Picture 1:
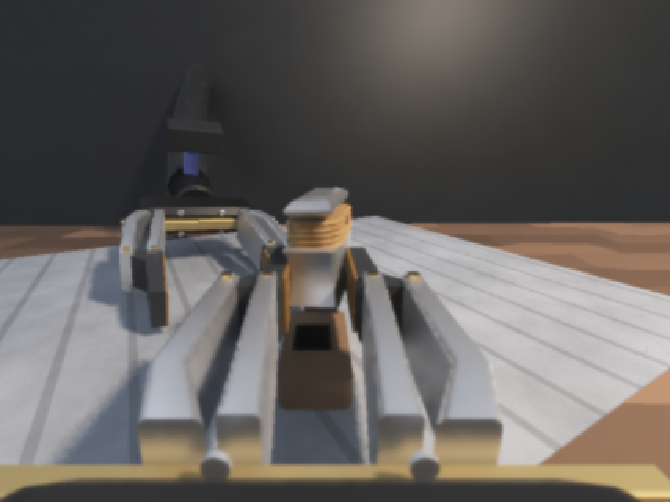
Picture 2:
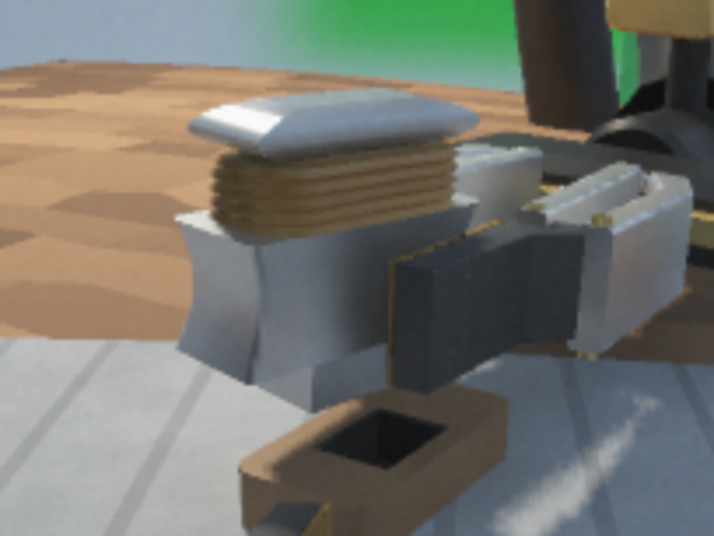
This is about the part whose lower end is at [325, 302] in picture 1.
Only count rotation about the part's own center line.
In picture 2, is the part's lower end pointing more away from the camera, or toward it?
away
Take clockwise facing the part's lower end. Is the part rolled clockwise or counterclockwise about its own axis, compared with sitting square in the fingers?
counterclockwise
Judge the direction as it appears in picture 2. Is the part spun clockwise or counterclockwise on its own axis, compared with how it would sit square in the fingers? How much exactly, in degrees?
11.9° clockwise
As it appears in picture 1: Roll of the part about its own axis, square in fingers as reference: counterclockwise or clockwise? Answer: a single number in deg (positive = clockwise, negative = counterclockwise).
11.9
